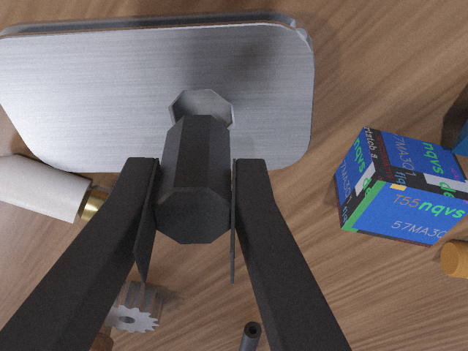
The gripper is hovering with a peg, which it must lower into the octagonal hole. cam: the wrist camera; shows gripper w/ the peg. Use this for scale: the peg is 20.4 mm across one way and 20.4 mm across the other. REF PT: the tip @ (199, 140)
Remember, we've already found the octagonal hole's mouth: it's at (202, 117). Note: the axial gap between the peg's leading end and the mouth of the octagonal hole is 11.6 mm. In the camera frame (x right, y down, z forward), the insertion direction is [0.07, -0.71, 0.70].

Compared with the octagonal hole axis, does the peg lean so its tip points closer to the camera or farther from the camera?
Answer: Farther
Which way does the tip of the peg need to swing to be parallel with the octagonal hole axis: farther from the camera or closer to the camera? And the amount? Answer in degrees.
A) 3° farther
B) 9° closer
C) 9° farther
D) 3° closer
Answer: B
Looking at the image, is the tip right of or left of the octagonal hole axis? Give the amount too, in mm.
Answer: Right, 0.7 mm
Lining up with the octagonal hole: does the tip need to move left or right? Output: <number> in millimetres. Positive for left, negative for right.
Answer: 0.7
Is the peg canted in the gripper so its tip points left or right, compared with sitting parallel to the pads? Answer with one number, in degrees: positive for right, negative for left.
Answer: -3
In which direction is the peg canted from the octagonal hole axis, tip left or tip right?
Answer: Left
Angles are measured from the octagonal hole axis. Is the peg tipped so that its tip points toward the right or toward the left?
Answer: Its tip points toward the left.
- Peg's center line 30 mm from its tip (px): (194, 199)
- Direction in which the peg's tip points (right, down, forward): [-0.03, -0.61, 0.79]
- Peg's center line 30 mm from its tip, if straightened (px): (184, 209)
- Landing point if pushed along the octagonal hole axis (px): (203, 119)
